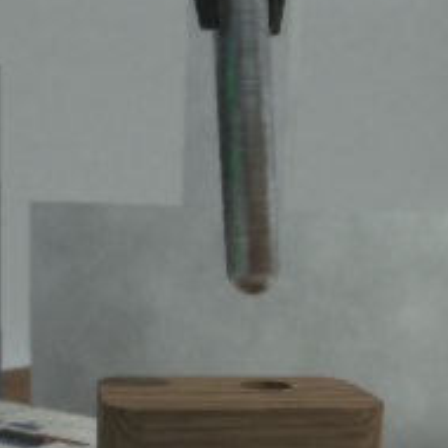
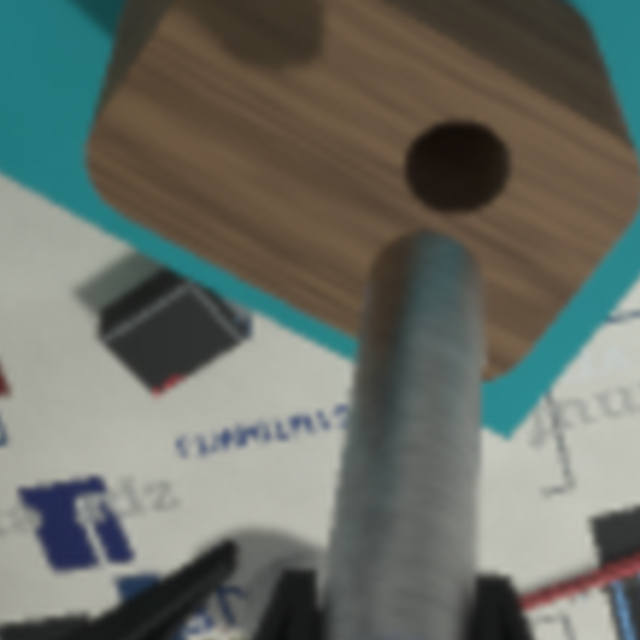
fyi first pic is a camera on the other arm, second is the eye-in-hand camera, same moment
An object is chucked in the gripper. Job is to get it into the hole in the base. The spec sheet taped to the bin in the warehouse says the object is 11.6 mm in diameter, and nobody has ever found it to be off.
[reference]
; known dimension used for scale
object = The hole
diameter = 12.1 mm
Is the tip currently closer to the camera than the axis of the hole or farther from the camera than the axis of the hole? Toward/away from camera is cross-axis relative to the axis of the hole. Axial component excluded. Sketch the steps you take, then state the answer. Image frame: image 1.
Image 1: tip at x=254, y=295, hole at x=265, y=385
Image 2: tip at x=427, y=260, hole at x=457, y=167
Let g be the gap along the axis, d the offset away from image 1's camera, and s the offset to the right in image 1
s ≈ -3.1 mm
In image 1 it looks 19.3 mm out along the axis: 0.98 g + 0.17 d = 19.3
In image 2 it looks -4.4 mm across the axis (right is positive): 0.81 d + 0.58 s = -4.4
Solving: g = 20.3 mm, d = -3.2 mm
Final answer: Closer

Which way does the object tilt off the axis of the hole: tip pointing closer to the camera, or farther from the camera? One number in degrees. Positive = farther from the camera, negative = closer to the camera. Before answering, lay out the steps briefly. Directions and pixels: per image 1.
If it were straight, the object would be seen about 86° from end-on
It's seen about 83° from end-on
Its rear end leans 86 - 83 = 3° closer to the camera, so its tip points farther from the camera
Final answer: +3

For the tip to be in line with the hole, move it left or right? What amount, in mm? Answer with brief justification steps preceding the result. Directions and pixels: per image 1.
Tip at x=254, y=295, hole at x=265, y=385
Gap along the axis ≈ 20.2 mm
Pushed straight in, it lands at x=251, y=387
Its miss has a component of 14.1 px left
Scale that way ≈ 4.52 px/mm
Offset = 14.1 / 4.52 = 3.1 mm
Final answer: Right, 3.1 mm
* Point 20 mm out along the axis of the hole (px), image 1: x=269, y=295
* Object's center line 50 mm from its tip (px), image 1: x=241, y=51
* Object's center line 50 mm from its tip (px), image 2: x=401, y=571
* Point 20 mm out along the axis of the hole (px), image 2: x=471, y=259
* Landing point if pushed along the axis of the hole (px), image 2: x=417, y=168
